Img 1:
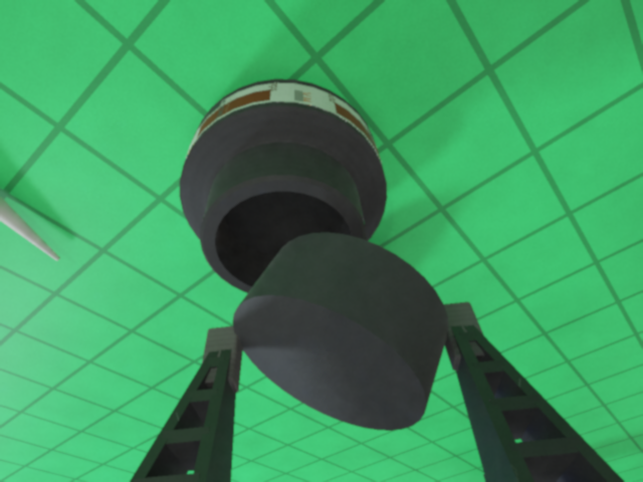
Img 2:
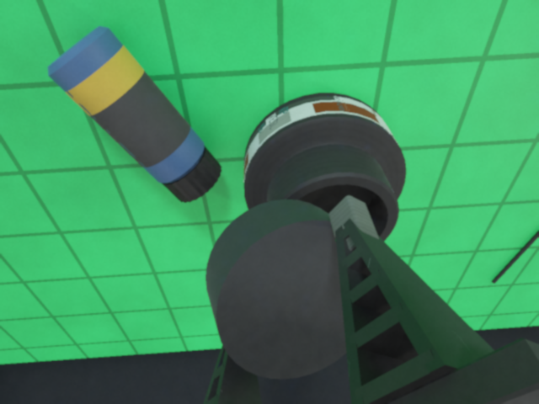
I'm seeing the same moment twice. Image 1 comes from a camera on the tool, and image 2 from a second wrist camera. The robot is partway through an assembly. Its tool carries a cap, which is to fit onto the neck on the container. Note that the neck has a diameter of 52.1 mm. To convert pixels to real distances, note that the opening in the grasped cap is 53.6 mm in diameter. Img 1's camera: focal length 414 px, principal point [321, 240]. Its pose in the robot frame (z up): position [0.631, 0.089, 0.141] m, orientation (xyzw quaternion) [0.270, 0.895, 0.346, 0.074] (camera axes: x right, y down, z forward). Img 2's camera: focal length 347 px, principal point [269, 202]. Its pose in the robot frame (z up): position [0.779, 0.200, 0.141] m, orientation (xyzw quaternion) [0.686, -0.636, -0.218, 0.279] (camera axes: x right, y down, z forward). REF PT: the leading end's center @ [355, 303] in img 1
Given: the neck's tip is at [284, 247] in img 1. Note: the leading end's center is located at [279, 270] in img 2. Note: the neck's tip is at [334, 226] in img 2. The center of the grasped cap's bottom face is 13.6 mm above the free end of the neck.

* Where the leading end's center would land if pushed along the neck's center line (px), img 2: [277, 243]
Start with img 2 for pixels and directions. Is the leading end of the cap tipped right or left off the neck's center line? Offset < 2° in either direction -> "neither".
Left
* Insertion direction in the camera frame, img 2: [-0.05, -0.66, 0.75]
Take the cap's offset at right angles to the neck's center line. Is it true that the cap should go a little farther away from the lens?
No
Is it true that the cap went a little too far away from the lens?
Yes
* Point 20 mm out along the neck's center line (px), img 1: [283, 295]
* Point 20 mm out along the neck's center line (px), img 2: [345, 265]
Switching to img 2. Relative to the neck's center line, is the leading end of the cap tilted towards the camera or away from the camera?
Away
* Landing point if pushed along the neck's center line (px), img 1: [350, 272]
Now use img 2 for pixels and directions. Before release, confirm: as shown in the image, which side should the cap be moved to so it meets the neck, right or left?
Right
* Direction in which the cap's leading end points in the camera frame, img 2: [-0.30, -0.27, 0.92]
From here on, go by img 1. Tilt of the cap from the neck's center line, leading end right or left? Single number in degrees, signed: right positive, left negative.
+28.4
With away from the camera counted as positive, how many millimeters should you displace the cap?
-13.4 mm
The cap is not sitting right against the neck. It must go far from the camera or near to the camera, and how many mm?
Near to the camera, by 13.4 mm.
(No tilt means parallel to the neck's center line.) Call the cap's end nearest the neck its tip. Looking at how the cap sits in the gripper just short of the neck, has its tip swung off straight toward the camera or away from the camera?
Its tip has swung 1.7° toward the camera.
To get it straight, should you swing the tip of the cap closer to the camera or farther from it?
farther
